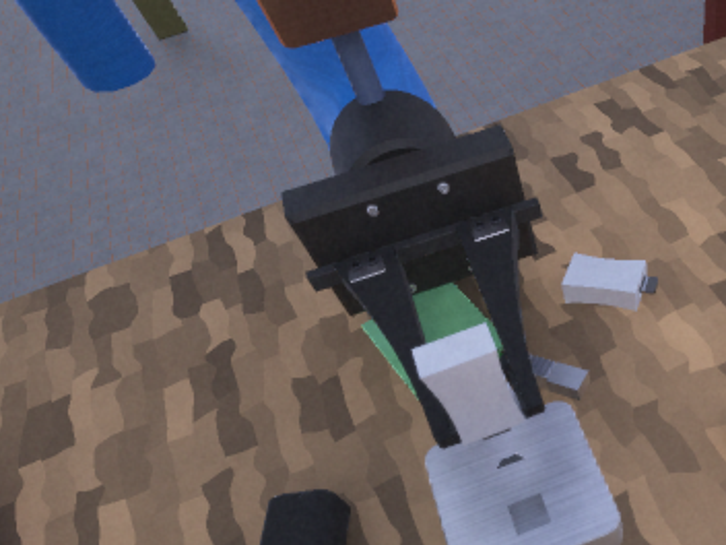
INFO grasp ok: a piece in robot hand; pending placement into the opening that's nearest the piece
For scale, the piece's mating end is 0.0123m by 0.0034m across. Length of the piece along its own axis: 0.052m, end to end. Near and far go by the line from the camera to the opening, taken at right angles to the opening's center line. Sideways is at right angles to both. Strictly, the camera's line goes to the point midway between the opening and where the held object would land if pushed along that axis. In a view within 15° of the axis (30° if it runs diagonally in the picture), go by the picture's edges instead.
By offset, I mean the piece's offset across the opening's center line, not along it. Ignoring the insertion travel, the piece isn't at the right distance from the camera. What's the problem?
It's too close to the camera.

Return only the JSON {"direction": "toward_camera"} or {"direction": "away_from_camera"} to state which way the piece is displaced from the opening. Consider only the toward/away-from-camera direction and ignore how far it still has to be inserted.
{"direction": "toward_camera"}
